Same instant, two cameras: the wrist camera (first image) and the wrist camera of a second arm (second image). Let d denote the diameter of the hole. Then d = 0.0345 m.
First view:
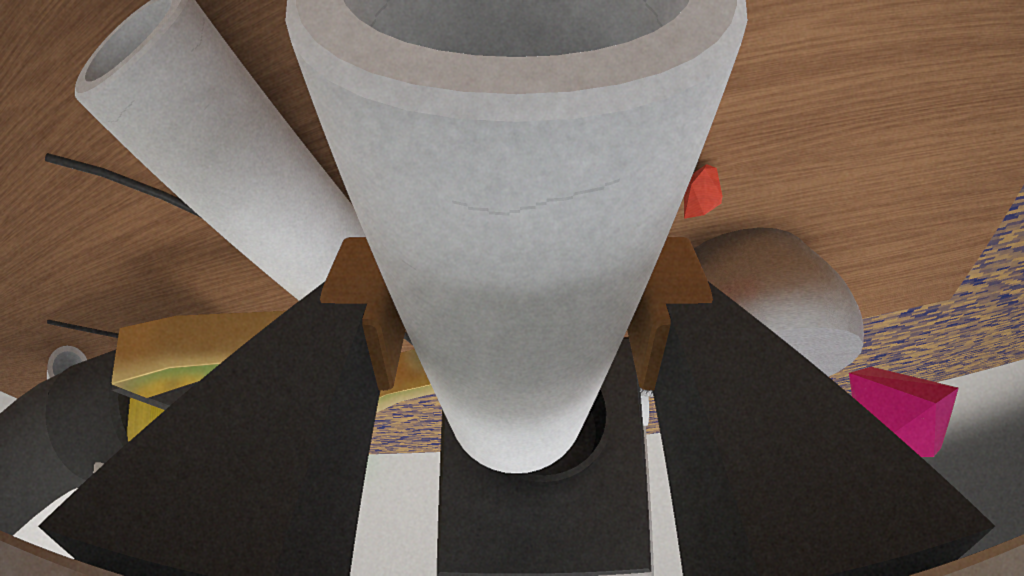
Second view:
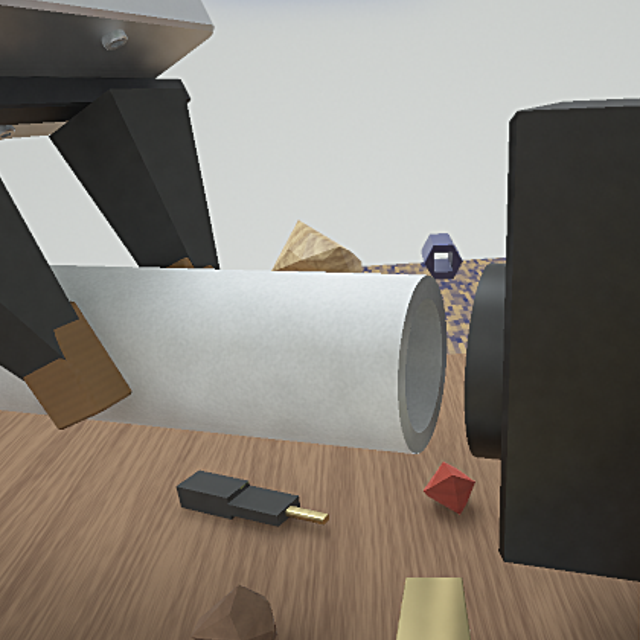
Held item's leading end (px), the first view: (516, 406)
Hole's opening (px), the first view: (543, 412)
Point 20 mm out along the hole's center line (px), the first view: (547, 391)
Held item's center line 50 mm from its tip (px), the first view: (516, 327)
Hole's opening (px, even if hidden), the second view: (485, 362)
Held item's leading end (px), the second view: (425, 366)
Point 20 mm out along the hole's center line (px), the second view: (390, 356)
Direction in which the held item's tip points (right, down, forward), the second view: [0.96, 0.10, -0.28]
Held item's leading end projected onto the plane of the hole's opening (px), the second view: (477, 370)
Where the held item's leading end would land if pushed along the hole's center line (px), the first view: (516, 417)
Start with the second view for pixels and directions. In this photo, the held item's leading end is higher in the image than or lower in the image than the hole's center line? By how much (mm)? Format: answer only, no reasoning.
Lower, 2 mm
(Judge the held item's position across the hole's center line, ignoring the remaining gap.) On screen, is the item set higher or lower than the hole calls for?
lower
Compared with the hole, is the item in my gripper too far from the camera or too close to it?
It's too close to the camera.
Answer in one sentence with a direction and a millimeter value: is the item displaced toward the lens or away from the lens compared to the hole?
It is displaced 7 mm toward the lens.
